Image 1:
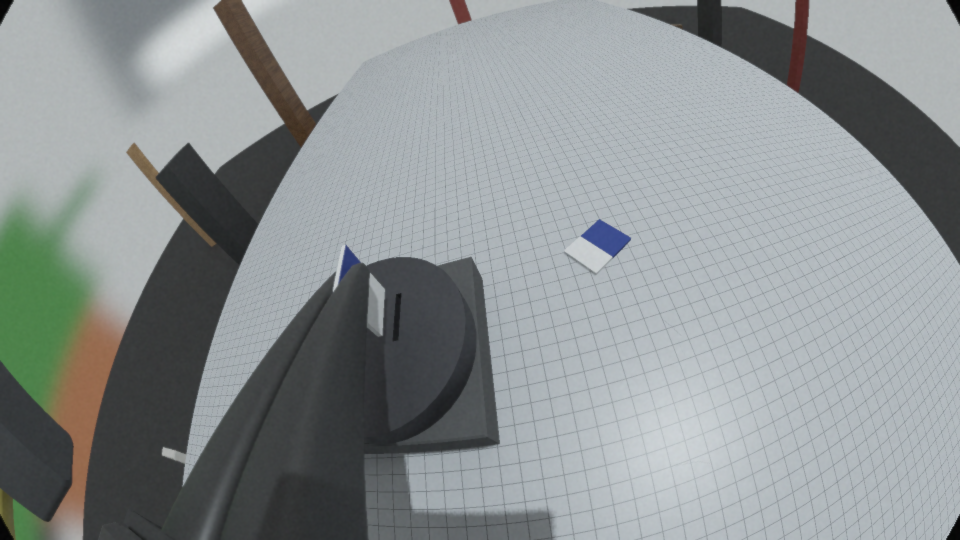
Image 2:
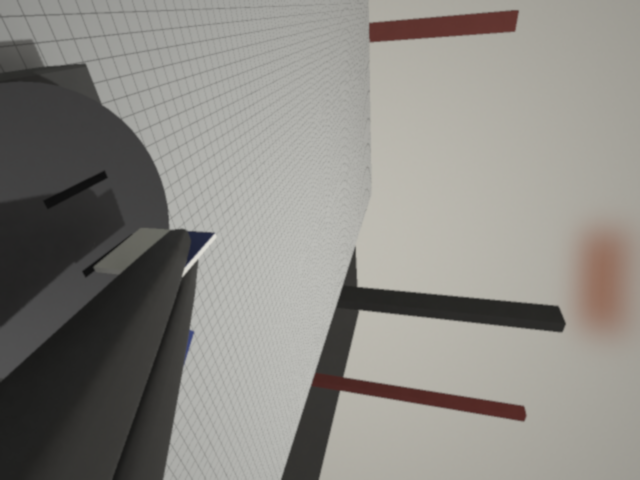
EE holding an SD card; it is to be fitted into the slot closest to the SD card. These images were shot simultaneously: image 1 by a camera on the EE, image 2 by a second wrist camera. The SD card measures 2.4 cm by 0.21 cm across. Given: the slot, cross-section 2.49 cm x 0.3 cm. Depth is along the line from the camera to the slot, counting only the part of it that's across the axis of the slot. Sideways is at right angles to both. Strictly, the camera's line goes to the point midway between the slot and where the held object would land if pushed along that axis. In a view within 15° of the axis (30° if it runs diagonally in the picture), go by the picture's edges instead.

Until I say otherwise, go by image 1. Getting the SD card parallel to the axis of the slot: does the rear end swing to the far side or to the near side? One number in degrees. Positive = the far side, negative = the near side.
0

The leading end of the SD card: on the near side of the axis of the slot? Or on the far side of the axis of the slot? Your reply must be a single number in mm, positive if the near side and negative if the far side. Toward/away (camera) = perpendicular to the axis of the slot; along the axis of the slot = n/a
-2

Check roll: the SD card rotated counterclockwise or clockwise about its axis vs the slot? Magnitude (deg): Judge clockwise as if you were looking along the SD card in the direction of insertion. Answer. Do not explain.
Counterclockwise, 3 deg

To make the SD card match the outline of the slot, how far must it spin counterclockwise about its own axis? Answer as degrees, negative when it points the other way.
-3
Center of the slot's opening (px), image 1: (397, 316)
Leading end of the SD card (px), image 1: (381, 312)
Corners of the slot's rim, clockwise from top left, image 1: (396, 294), (401, 292), (398, 340), (392, 341)
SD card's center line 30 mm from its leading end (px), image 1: (341, 271)
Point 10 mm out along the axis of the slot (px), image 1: (385, 304)
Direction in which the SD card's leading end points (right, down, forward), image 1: [0.29, 0.59, 0.75]
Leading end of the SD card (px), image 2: (119, 248)
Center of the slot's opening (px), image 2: (110, 254)
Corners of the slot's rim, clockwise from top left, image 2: (81, 271), (132, 233), (134, 239), (85, 278)
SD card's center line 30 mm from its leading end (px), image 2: (193, 254)
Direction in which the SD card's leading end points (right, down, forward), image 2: [-0.97, -0.06, 0.24]
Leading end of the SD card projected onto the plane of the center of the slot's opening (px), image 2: (103, 247)
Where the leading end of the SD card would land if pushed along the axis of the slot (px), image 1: (389, 320)
